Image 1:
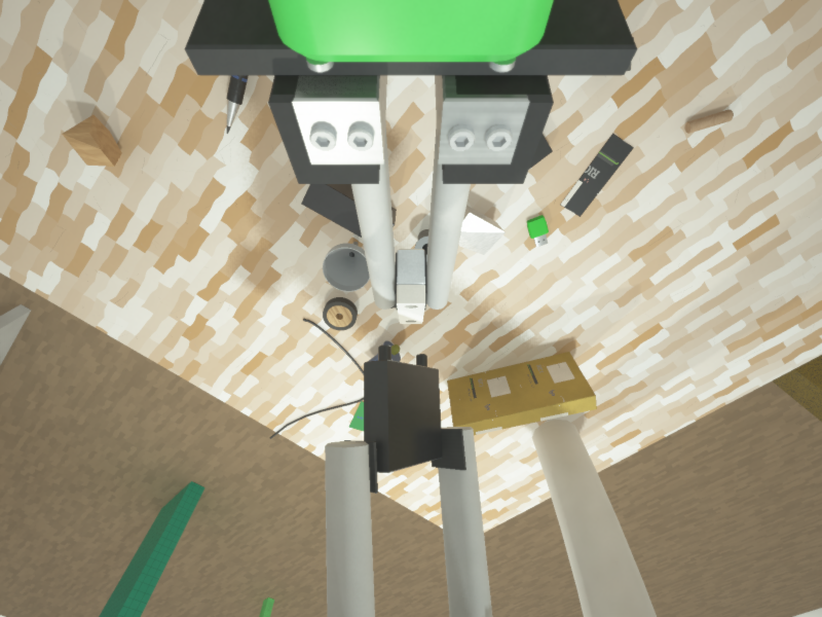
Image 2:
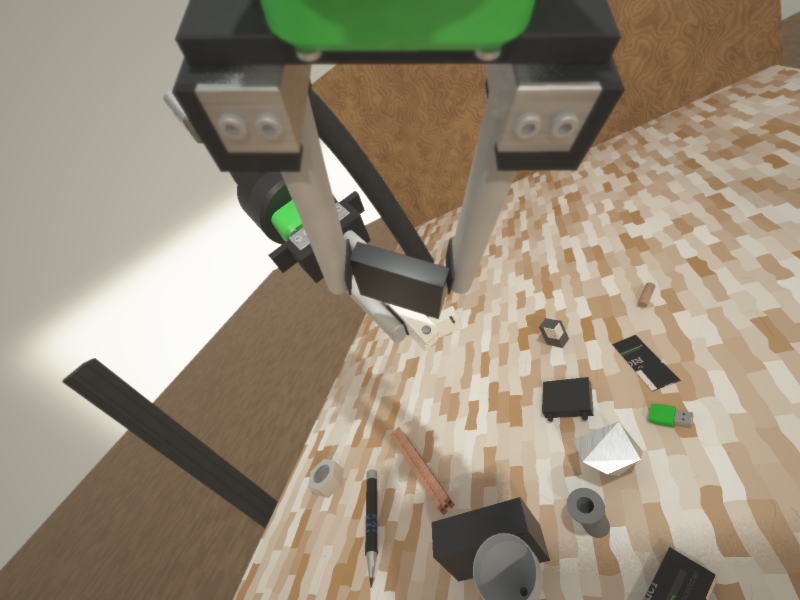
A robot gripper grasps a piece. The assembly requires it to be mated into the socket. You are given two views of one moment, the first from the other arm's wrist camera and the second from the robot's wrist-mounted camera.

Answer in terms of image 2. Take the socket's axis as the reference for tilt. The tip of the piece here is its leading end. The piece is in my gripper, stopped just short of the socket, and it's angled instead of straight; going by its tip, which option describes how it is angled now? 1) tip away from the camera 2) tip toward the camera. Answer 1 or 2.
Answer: 2
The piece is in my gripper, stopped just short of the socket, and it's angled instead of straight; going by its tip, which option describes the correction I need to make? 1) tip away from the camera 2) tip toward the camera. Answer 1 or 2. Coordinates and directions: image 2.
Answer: 1
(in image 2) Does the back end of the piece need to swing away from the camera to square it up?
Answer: No
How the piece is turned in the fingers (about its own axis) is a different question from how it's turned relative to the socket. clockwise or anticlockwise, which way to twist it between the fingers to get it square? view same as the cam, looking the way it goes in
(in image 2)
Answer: anticlockwise
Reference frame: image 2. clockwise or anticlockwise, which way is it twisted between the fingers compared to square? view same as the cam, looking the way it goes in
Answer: clockwise
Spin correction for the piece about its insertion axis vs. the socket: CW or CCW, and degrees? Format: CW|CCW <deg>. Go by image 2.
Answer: CW 29
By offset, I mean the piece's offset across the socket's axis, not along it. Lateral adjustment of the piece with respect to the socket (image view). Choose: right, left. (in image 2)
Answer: Right
